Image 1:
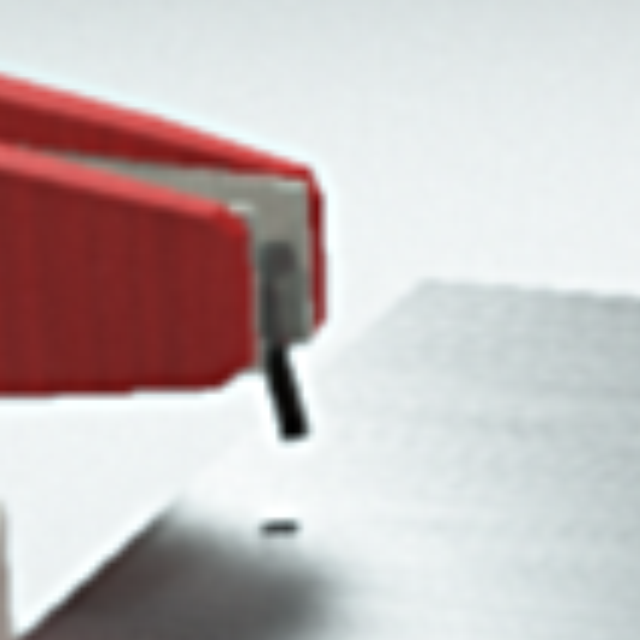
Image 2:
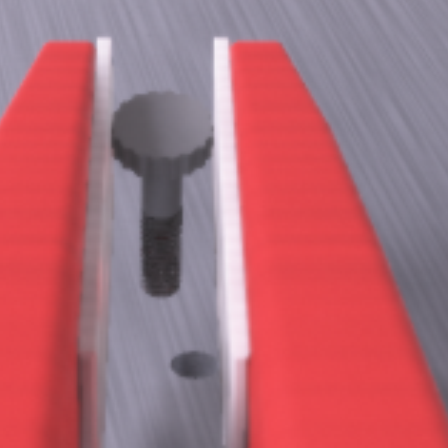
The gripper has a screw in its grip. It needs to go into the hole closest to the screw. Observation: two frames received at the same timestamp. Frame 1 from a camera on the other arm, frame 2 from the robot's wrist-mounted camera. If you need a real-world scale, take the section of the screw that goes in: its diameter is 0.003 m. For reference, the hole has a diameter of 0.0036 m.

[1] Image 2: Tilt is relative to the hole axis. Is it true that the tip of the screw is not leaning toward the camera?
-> Yes
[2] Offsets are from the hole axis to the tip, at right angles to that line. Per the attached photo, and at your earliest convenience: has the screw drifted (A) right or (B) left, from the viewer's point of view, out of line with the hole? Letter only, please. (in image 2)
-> B
